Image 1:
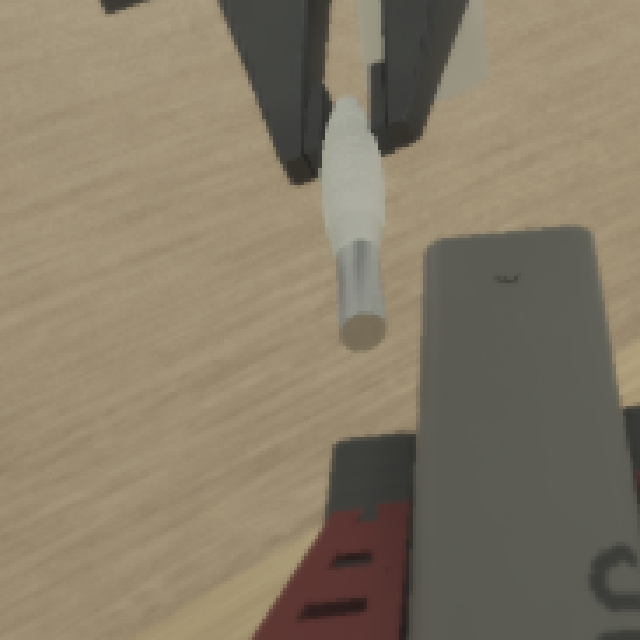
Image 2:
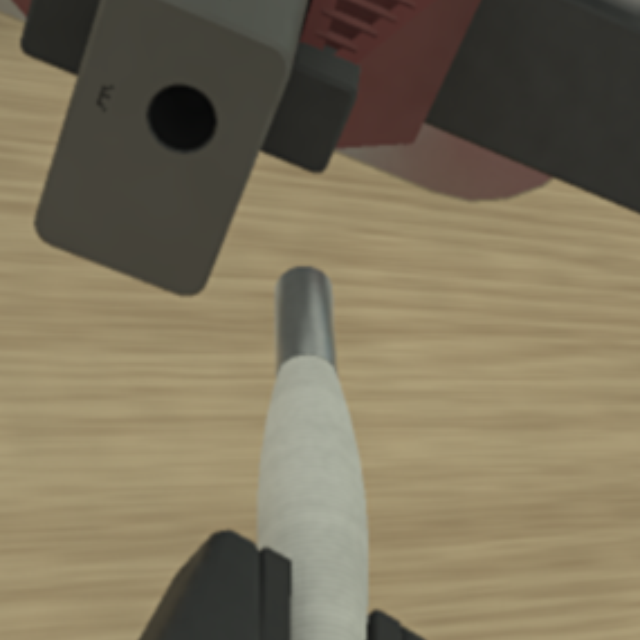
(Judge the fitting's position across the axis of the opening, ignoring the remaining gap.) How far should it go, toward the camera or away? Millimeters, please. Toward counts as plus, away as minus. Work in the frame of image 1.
+8.5 mm
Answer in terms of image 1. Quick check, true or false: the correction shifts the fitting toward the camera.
True
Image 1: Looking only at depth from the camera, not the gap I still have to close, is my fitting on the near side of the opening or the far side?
It's on the far side.
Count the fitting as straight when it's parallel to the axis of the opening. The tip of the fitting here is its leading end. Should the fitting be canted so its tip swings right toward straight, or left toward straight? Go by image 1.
Left
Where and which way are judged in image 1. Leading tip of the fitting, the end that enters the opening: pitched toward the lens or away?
Toward the lens
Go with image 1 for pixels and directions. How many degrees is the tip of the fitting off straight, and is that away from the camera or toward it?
6°, toward the camera
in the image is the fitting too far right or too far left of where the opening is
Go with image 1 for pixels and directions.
too far left
